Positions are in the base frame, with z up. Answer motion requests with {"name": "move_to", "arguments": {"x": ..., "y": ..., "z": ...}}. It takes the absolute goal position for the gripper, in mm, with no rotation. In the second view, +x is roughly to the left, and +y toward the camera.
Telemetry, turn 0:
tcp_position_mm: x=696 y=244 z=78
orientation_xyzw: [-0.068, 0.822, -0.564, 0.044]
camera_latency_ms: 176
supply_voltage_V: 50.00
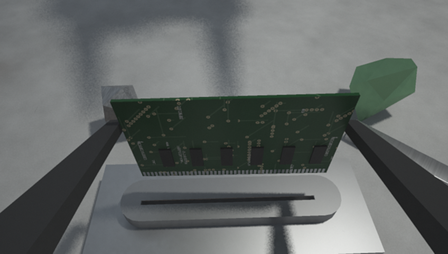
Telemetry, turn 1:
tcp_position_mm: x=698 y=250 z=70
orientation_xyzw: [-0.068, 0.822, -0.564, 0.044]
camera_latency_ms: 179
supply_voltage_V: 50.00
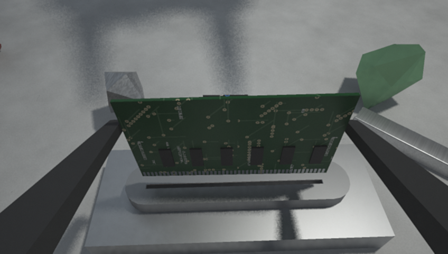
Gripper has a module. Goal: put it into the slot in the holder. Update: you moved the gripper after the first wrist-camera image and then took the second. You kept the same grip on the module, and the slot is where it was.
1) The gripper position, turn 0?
x=696 y=244 z=78
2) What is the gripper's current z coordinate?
70
